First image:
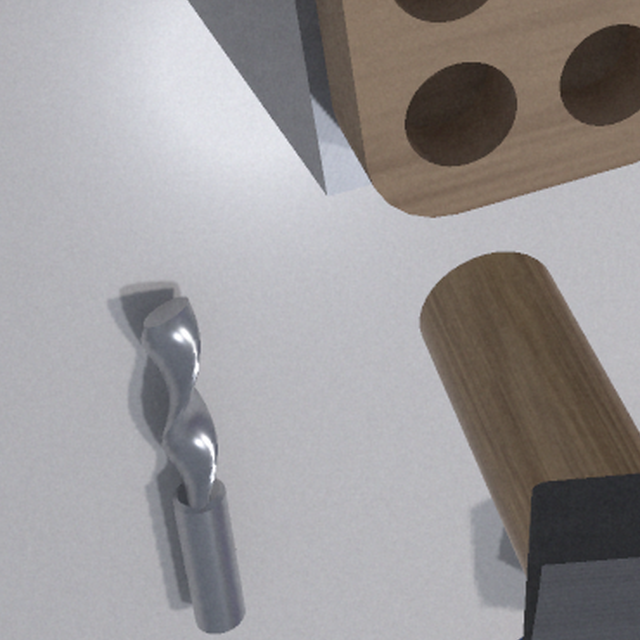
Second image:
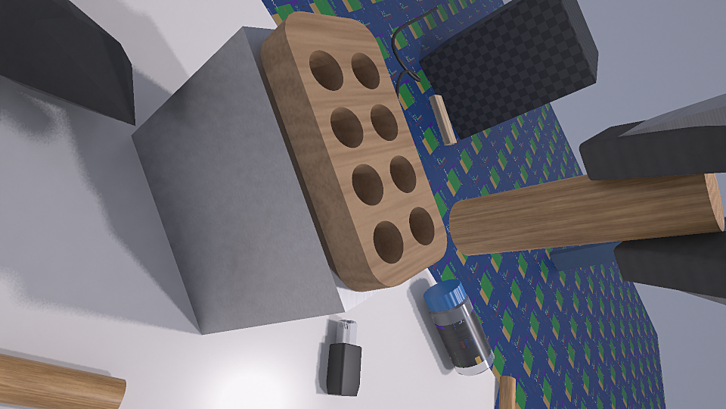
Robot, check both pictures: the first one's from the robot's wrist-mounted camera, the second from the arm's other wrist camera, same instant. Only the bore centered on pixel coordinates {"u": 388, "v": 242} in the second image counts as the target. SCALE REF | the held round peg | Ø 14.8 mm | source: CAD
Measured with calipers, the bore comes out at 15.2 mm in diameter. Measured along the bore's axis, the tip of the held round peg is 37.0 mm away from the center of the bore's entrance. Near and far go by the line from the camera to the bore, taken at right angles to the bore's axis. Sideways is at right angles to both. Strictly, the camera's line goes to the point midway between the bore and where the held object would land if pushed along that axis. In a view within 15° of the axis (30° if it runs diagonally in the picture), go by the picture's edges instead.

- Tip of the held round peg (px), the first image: [487, 307]
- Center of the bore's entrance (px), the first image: [462, 115]
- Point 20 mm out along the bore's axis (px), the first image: [520, 194]
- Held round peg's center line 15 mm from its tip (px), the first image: [537, 407]
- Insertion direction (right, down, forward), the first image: [-0.43, -0.46, 0.77]
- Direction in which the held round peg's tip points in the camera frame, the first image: [-0.39, -0.54, 0.74]
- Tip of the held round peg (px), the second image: [465, 227]
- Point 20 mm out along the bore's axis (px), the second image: [434, 229]
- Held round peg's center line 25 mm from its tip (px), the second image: [560, 213]
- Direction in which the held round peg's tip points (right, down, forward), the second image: [-0.68, 0.17, 0.72]
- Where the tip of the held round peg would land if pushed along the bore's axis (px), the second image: [369, 252]
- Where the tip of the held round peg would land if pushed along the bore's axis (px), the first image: [383, 138]
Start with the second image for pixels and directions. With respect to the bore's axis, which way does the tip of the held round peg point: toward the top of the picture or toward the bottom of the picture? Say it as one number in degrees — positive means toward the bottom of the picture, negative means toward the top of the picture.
-5
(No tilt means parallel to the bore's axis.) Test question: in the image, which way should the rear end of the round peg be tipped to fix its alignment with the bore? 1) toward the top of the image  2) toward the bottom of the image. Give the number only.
1
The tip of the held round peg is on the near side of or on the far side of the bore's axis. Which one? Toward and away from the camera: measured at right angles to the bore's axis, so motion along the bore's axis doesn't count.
Near side
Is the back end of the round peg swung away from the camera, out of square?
No
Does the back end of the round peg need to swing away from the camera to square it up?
Yes
